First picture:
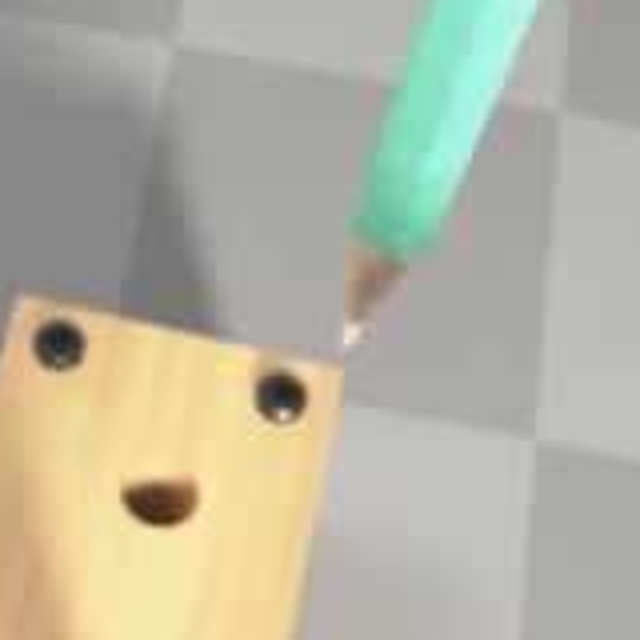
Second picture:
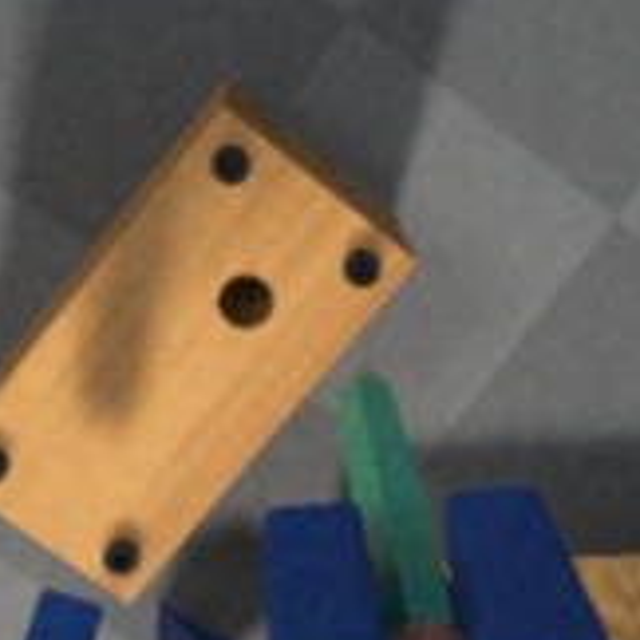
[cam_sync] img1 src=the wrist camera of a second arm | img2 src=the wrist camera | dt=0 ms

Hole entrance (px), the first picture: (159,493)
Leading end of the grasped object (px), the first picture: (345,342)
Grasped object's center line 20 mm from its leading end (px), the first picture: (402,198)
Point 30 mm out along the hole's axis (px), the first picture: (207,315)
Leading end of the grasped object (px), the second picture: (357,361)
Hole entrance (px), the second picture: (246,301)
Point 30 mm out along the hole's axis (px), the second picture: (245,363)
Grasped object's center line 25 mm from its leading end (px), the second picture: (371,424)
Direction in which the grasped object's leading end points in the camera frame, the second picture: [-0.07, -0.28, 0.96]
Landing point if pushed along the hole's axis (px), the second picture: (347,318)
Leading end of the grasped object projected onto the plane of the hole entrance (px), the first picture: (297,465)
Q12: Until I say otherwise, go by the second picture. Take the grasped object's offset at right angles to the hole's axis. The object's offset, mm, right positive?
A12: 14 mm
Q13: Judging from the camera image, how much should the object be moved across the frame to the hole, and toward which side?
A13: 14 mm toward the left
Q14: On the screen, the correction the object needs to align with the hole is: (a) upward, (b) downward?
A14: (a) upward
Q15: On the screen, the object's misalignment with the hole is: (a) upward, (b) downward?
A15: (b) downward
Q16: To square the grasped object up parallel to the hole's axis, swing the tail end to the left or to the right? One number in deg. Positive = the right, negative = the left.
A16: 0
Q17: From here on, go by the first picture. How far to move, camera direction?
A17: 8 mm toward the camera.
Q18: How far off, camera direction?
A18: 8 mm too far from the camera.
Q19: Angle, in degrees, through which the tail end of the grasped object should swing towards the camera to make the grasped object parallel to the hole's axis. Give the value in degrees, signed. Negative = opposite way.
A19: 0
